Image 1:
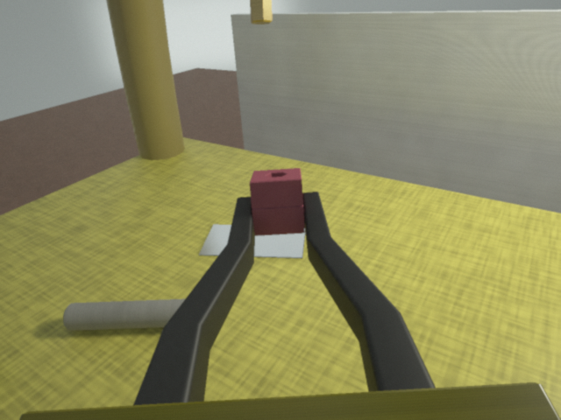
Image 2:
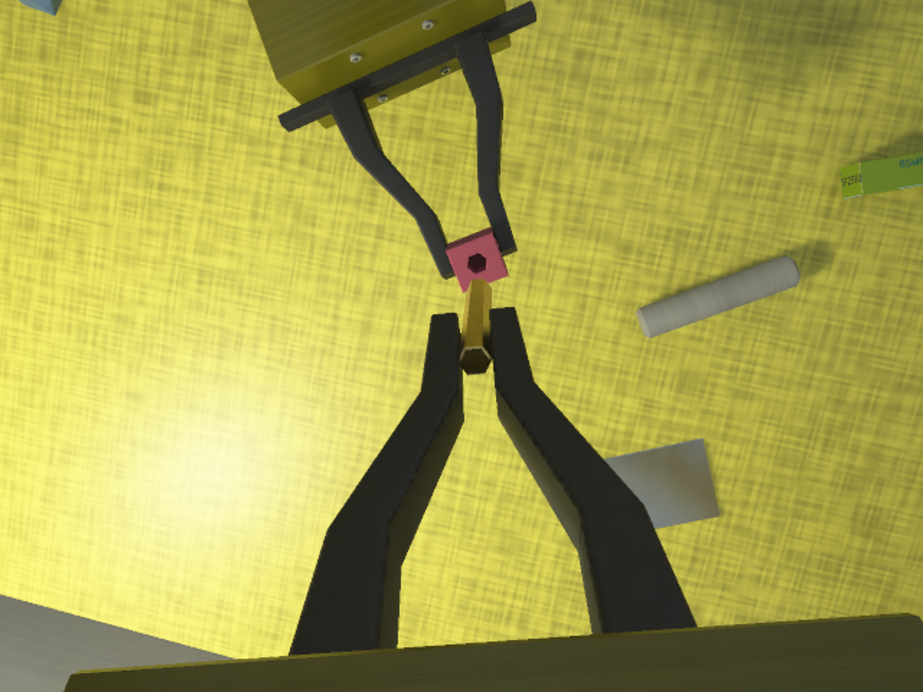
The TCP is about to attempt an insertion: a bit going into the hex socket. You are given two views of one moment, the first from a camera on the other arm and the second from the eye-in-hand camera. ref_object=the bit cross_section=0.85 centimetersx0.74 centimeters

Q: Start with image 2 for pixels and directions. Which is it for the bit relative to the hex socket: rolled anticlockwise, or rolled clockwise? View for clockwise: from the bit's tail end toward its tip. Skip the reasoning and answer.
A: Clockwise

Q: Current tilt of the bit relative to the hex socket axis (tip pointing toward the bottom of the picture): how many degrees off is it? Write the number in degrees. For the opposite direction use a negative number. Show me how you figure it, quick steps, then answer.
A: Tip at (479, 289)
50 mm back along its center line: (476, 336)
If it were straight, that would be at (479, 327)
The difference has a component of 9.1 px toward the bottom of the picture
At about 3.58 px/mm, that's 9.1 / 3.58 = 2.5 mm
Its tail end leans asin(2.5 / 50) = 3° that way, so its tip points toward the top of the picture
Answer: -3
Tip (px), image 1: (261, 23)
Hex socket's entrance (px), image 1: (276, 174)
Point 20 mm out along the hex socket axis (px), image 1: (272, 127)
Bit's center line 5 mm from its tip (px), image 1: (260, 8)
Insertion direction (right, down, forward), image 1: [0.07, 0.94, 0.33]
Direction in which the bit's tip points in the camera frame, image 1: [0.04, 0.96, 0.29]
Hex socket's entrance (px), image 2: (477, 263)
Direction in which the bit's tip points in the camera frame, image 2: [0.04, -0.33, 0.94]
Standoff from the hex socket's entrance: 59.0 mm
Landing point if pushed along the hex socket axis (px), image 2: (479, 261)
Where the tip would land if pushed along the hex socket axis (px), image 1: (273, 174)

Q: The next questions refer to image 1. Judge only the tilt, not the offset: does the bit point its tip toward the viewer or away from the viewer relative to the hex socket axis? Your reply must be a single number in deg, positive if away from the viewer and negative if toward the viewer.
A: -2
